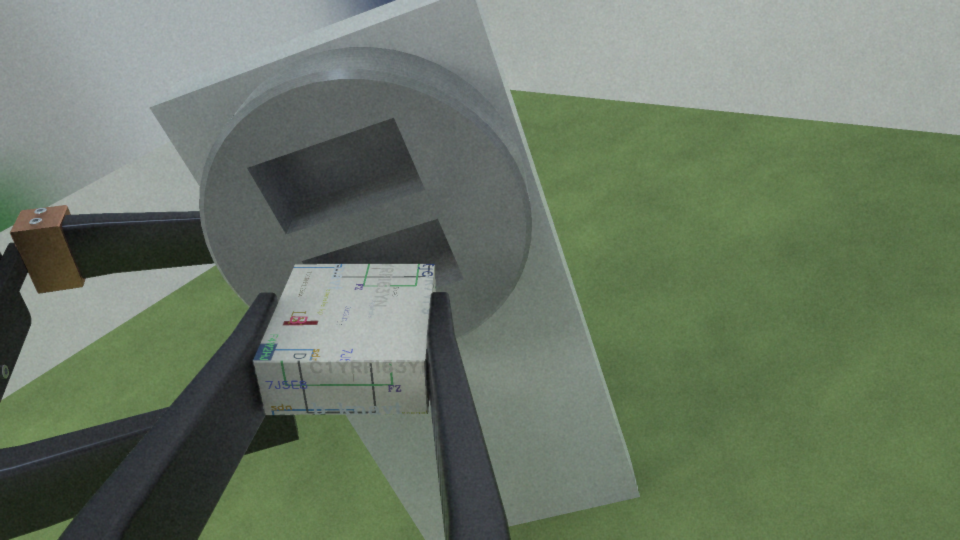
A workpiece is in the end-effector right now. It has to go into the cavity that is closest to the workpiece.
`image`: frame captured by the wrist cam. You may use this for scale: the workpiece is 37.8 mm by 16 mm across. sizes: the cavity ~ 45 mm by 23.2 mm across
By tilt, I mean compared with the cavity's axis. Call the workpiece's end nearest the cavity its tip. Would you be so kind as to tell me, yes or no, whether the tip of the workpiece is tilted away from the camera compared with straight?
Yes
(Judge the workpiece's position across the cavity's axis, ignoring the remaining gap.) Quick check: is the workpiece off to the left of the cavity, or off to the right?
It's off to the left.
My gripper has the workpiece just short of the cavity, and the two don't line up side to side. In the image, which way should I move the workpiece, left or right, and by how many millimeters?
Right, 3.6 mm
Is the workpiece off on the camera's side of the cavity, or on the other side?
the camera's side
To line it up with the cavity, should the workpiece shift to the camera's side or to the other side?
the other side
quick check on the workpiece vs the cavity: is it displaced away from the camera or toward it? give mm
toward the camera, 8.2 mm
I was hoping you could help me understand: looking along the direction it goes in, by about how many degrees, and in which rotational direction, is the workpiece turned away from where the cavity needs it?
19° clockwise
